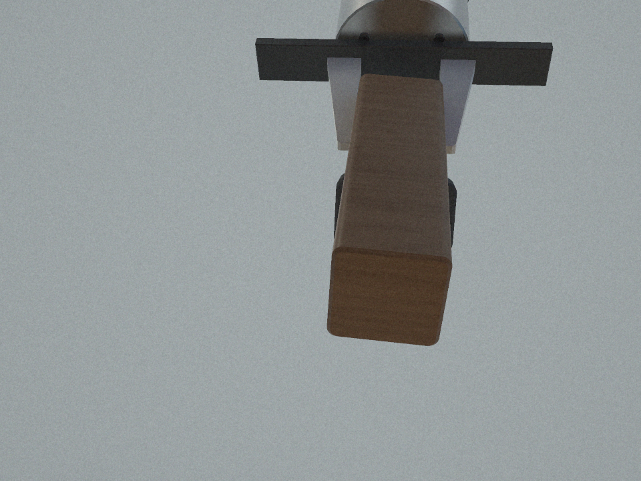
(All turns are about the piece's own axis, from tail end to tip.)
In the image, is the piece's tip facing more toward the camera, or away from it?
toward

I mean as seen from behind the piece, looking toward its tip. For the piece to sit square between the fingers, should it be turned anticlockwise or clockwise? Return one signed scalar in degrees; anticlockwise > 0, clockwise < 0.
-4
